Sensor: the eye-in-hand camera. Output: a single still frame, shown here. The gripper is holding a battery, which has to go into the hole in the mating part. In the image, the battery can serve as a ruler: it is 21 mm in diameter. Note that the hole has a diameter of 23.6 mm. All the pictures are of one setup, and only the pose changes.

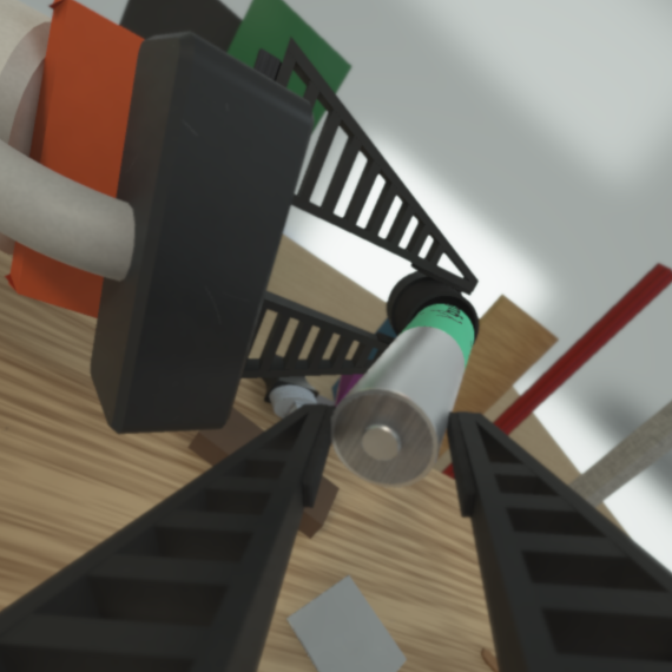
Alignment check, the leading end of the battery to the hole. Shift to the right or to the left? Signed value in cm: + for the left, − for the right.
-0.18

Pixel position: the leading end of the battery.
(441, 335)

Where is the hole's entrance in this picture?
(442, 330)

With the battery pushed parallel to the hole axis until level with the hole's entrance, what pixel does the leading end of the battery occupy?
(437, 330)

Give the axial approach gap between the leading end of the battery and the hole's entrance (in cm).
0.56 cm

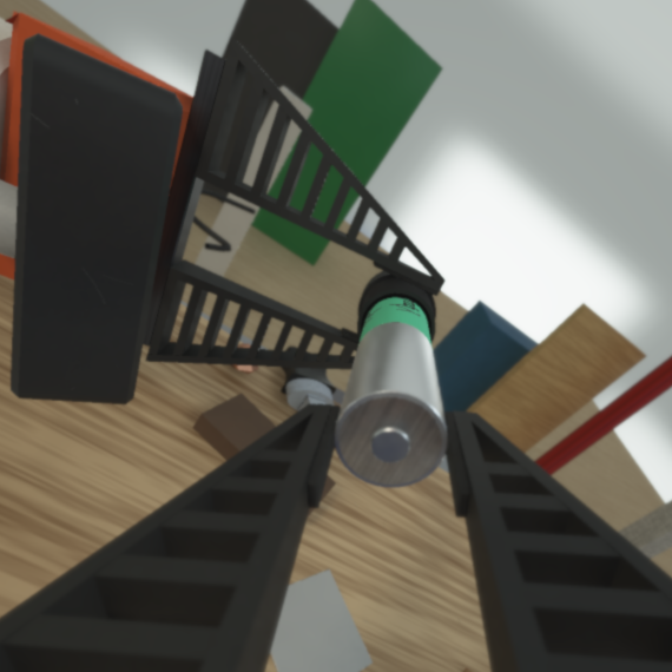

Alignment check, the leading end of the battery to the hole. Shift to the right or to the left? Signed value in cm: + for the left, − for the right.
0.00

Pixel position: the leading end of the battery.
(396, 328)

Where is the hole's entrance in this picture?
(396, 328)

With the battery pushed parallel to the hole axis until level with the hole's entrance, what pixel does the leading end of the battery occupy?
(396, 328)

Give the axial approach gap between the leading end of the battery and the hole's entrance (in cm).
0.02 cm

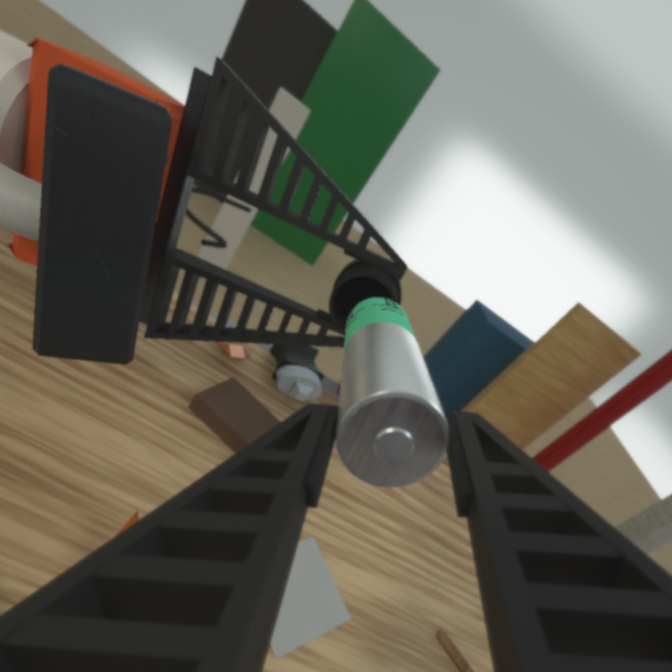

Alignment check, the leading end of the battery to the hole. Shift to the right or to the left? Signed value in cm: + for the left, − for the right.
0.69

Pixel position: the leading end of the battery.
(377, 328)

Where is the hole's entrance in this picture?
(362, 307)

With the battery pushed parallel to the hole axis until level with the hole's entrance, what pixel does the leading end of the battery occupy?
(380, 310)

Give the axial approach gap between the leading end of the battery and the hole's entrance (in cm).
2.25 cm

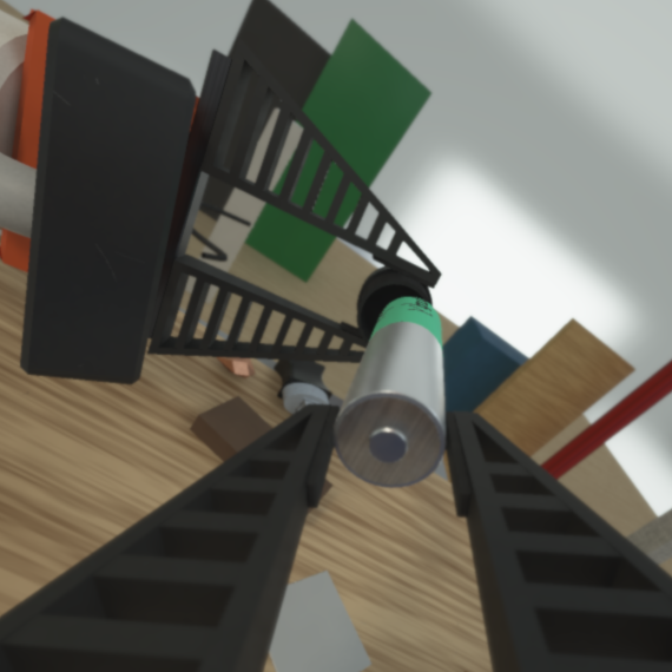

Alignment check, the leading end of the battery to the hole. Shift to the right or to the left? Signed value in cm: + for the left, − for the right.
0.47

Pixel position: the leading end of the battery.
(409, 328)

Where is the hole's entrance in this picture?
(394, 319)

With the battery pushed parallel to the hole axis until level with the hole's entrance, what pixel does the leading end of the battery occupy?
(408, 324)

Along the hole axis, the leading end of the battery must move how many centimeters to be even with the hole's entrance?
Can't tell exactly from nearly end-on: probably 0.00 to 1.20 cm. A side view would help.

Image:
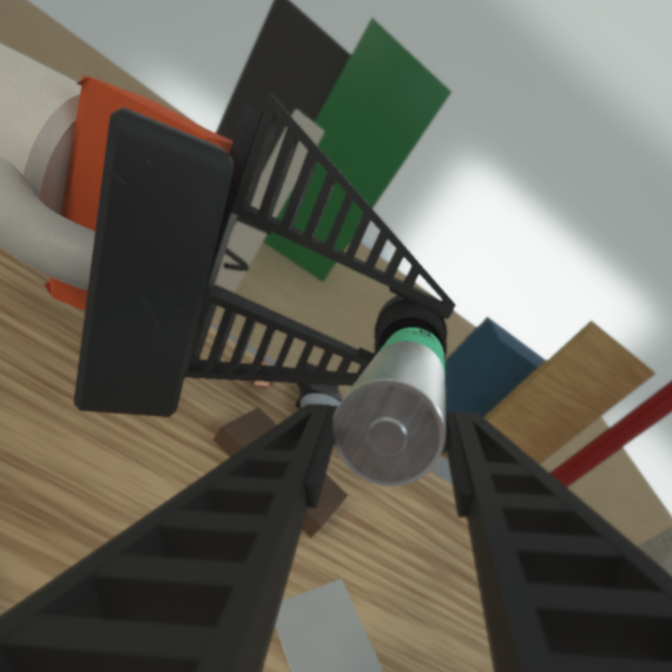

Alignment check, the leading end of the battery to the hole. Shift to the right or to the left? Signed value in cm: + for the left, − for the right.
0.08

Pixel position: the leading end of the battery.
(412, 358)

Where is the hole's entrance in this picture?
(410, 349)

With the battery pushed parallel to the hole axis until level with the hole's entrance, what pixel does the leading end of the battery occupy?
(412, 349)

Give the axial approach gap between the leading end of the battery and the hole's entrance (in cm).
0.95 cm

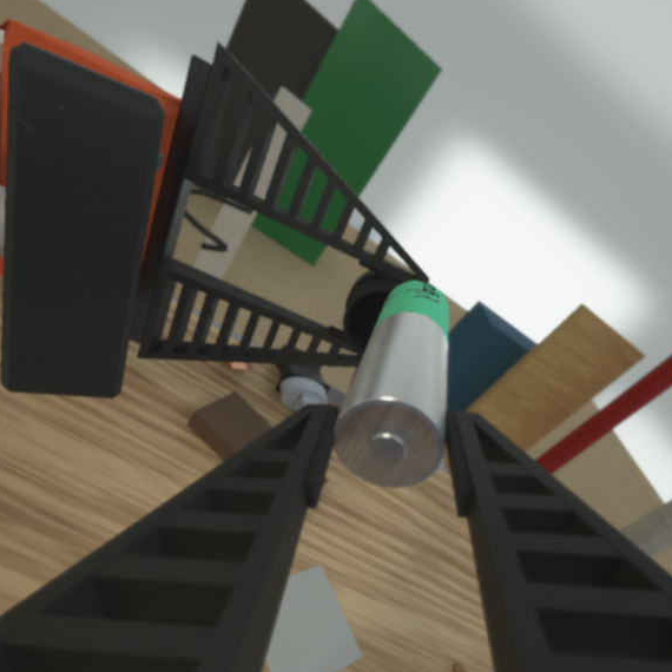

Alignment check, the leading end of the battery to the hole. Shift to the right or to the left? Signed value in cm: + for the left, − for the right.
1.15

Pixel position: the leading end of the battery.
(416, 312)

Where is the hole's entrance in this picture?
(380, 326)

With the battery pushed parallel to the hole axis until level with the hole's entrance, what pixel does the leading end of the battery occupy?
(415, 309)

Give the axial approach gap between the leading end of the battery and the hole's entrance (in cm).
0.40 cm

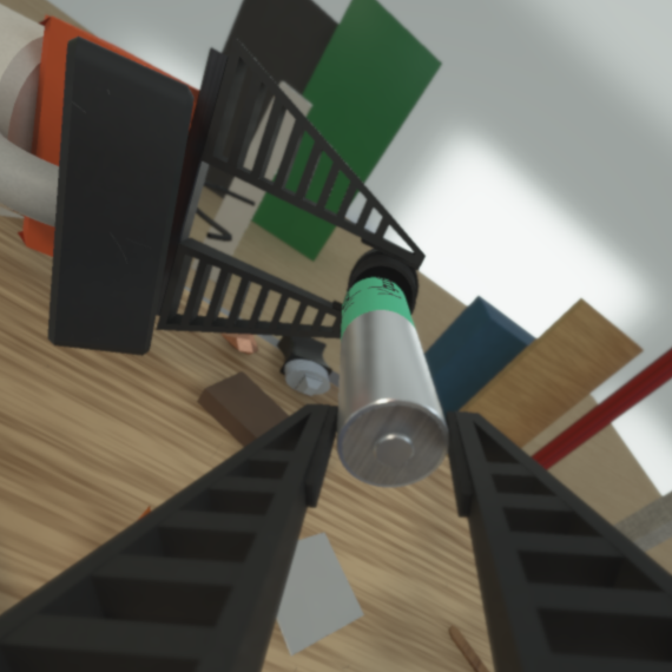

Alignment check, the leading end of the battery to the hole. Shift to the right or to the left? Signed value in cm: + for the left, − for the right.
-0.11

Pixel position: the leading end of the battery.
(374, 308)

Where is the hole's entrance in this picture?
(381, 298)

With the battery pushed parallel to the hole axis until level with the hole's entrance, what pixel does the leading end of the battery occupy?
(378, 293)

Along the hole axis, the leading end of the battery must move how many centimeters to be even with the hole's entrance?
Can't tell exactly from nearly end-on: probably 1.20 to 2.90 cm. A side view would help.

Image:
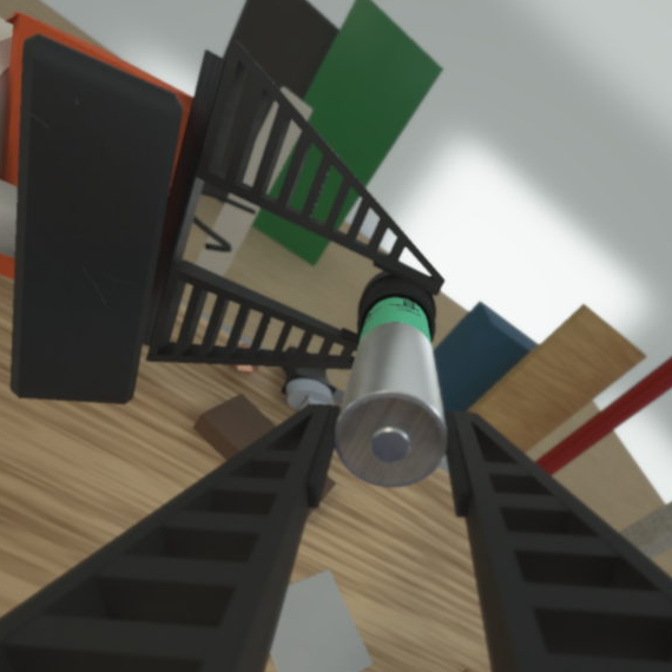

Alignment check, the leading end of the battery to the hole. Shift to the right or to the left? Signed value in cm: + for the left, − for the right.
0.00

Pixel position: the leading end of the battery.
(396, 328)

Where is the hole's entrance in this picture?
(396, 328)

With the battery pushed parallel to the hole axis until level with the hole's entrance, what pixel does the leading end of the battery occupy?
(396, 328)

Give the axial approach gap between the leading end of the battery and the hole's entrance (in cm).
0.01 cm
